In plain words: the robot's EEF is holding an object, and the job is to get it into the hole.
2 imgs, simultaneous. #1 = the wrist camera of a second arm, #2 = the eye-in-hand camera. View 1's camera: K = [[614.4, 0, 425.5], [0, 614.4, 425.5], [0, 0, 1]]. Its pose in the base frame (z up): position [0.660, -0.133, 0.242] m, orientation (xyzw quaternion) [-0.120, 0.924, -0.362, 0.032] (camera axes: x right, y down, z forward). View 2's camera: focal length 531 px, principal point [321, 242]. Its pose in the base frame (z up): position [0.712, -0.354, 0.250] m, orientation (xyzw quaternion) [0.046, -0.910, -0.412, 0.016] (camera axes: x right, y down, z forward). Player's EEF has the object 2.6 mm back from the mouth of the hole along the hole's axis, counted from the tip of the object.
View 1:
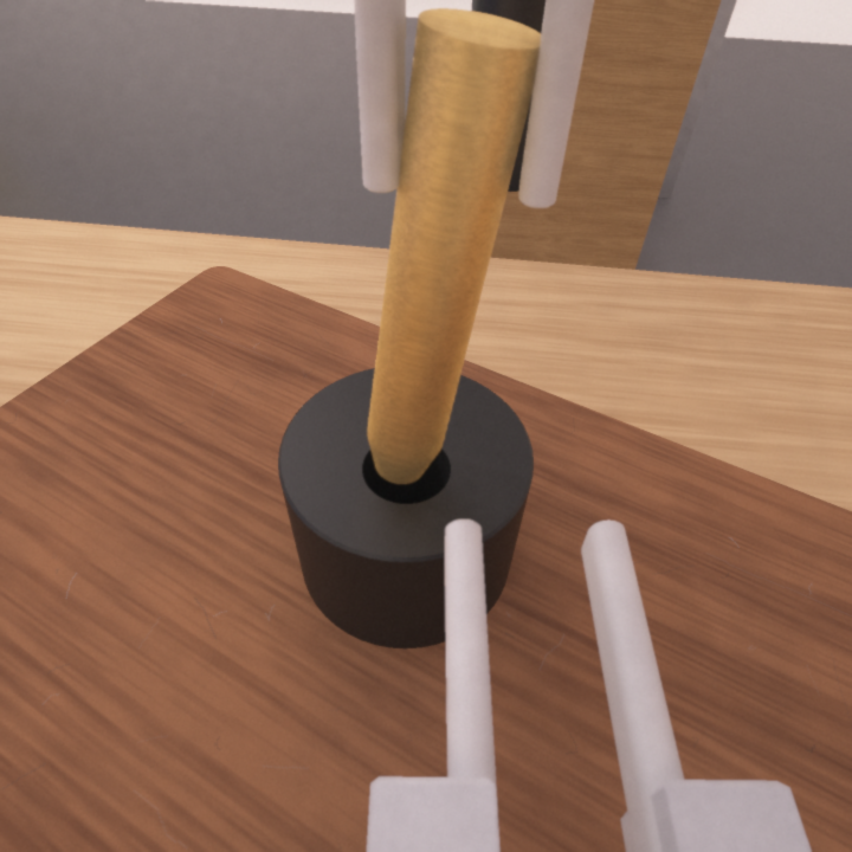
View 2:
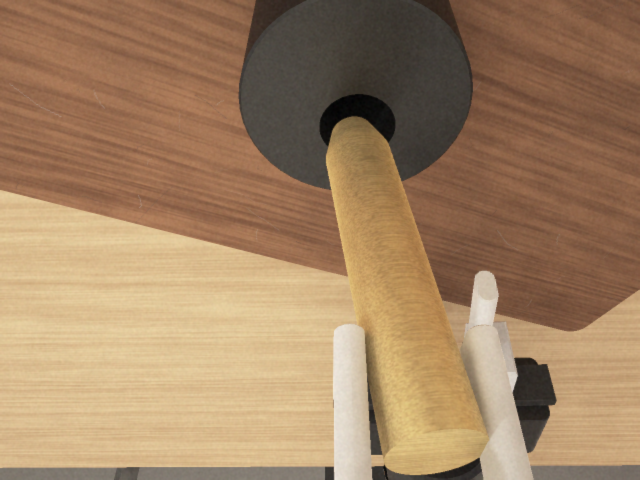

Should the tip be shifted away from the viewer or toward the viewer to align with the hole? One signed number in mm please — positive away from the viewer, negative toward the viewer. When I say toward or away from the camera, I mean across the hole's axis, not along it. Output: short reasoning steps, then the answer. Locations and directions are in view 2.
View 2: tip at [352, 134], hole at [357, 127]
View 1: tip at [399, 464], hole at [406, 467]
Let g be the gap along the axis, d the offset away from view 2's camera, and s the offset to the right in view 2
s ≈ -1.9 mm
In view 2 it looks 2.4 mm out along the axis: 0.6 g + 0.8 d + 0.01 s = 2.4
In view 1 it looks 0.9 mm out along the axis: 0.63 g - 0.78 d - 0.06 s = 0.9
Solving: g = 2.6 mm, d = 1.1 mm
So: -1.1
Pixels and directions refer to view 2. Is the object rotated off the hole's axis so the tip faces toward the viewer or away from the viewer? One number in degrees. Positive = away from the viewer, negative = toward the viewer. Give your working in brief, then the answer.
Tip at [352, 134]
50 mm back along its center line: [379, 236]
If it were straight, that would be at [357, 244]
The difference has a component of 4.8 px toward the viewer
At about 2.35 px/mm, that's 4.8 / 2.35 = 2.0 mm
Its back end leans asin(2.0 / 50) = 2° that way, so its tip points away from the viewer
So: 2
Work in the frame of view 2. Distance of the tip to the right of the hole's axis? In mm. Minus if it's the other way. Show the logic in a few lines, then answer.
Tip at [352, 134], hole at [357, 127]
Gap along the axis ≈ 2.6 mm
Pushed straight in, it lands at [352, 130]
Its miss has a component of 5.4 px to the left
Scale that way ≈ 2.89 px/mm
Offset = 5.4 / 2.89 = 1.9 mm
So: -1.9
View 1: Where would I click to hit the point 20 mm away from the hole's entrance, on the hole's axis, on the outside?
[406, 421]
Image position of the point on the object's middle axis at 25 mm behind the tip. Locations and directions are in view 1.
[411, 403]
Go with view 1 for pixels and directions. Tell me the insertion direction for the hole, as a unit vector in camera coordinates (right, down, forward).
[-0.03, 0.68, 0.74]
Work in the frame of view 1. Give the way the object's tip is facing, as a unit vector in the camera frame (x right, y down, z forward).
[-0.15, 0.69, 0.70]
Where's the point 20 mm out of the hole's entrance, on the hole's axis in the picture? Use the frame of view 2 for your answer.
[359, 165]
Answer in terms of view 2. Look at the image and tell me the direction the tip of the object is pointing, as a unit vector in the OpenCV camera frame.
[-0.11, -0.71, 0.69]
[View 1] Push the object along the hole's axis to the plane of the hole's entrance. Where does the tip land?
[399, 470]
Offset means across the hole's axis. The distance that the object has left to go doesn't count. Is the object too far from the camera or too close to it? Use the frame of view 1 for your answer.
Too close to the camera, by 0.9 mm.
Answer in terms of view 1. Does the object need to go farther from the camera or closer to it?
Farther from the camera, by 0.9 mm.
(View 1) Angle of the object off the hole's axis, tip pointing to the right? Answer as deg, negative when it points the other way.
-7
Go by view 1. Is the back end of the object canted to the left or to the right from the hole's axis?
Right
